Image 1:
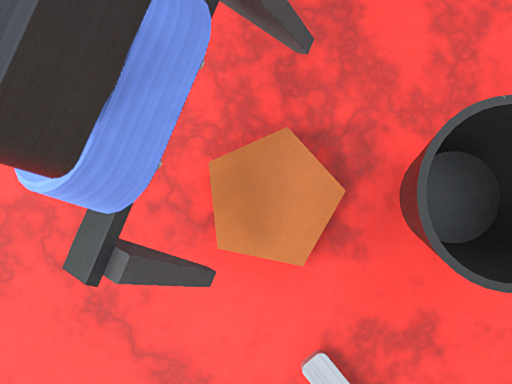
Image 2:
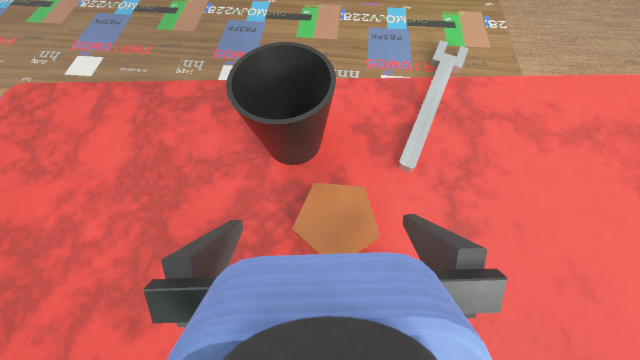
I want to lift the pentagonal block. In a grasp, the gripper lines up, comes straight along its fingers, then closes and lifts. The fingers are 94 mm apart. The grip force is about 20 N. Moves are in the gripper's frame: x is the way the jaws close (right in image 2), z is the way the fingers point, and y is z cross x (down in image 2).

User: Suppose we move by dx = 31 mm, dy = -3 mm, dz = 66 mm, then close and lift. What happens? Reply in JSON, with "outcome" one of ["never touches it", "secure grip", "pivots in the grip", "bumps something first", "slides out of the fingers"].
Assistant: {"outcome": "slides out of the fingers"}

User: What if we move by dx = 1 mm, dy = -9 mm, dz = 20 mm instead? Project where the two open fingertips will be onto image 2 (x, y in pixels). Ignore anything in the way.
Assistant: (251, 199) and (395, 194)

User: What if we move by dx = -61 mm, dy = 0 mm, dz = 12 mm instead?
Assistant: (153, 219) and (300, 214)
